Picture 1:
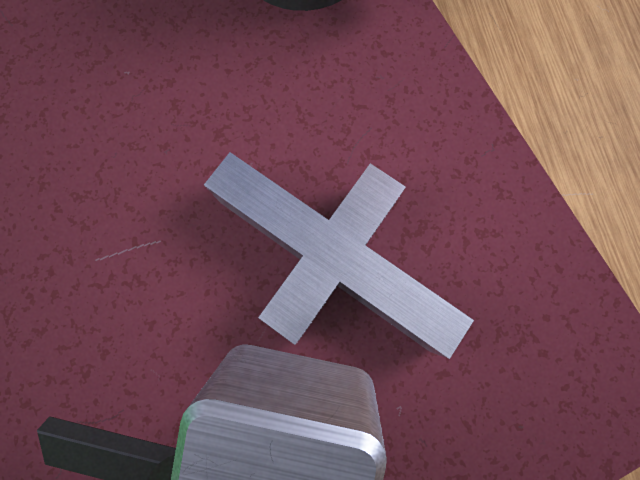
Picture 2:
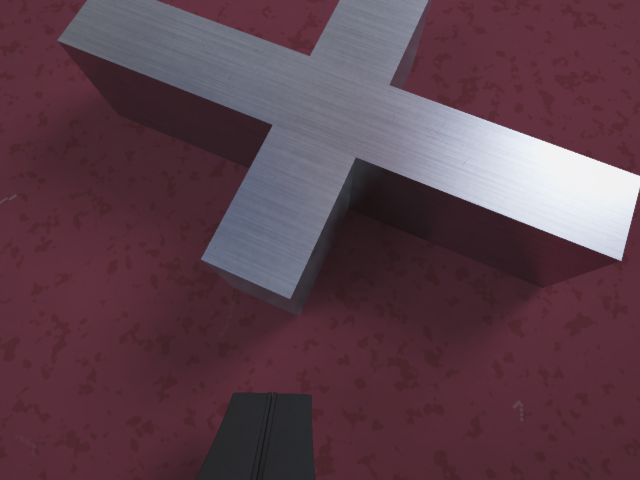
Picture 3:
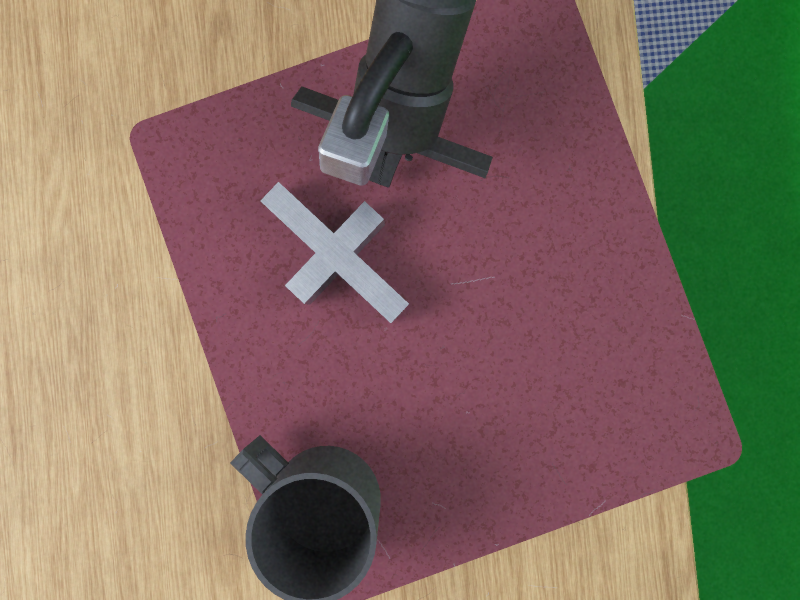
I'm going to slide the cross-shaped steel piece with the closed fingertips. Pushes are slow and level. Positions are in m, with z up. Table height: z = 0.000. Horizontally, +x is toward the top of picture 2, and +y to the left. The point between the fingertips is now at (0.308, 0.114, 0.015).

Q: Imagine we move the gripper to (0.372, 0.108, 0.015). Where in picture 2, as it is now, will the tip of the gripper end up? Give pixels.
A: (307, 114)

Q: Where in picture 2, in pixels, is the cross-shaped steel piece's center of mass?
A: (330, 140)

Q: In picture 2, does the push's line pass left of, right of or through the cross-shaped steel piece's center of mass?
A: Left of it

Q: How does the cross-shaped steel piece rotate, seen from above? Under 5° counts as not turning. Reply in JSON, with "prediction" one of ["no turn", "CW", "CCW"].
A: {"prediction": "CW"}

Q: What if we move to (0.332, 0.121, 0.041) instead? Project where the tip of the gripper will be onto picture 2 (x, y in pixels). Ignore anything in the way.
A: (212, 245)
